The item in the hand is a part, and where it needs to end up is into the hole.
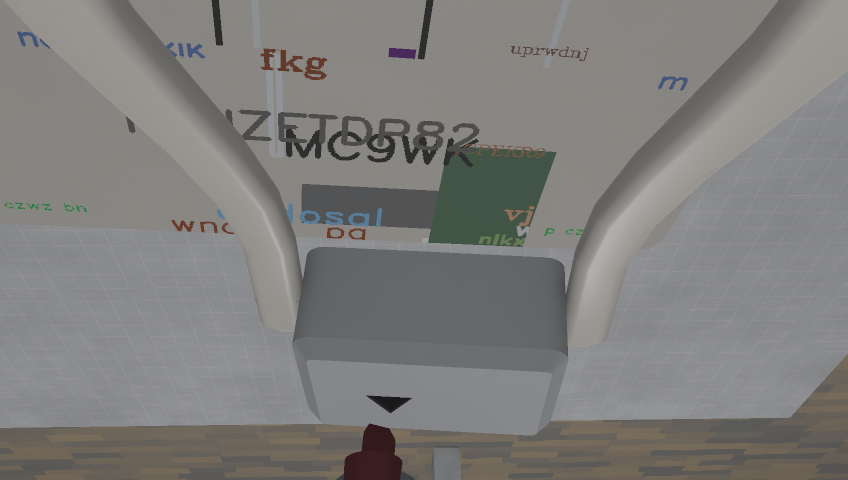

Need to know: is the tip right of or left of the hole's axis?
left
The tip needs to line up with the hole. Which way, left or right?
right
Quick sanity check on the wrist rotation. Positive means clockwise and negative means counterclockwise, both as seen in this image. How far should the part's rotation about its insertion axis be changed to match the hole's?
-27°
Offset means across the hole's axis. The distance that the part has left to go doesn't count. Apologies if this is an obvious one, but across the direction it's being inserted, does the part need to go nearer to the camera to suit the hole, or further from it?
nearer
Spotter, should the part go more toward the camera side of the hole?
Yes
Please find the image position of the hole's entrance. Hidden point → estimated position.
(389, 402)
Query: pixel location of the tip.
(376, 427)
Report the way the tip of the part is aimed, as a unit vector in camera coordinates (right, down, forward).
[0.06, -0.82, 0.57]
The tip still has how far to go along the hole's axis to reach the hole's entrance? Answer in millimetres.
2.7 mm
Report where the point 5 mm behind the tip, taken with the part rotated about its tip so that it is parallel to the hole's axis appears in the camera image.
(373, 462)
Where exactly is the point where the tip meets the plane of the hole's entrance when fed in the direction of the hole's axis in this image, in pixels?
(378, 409)
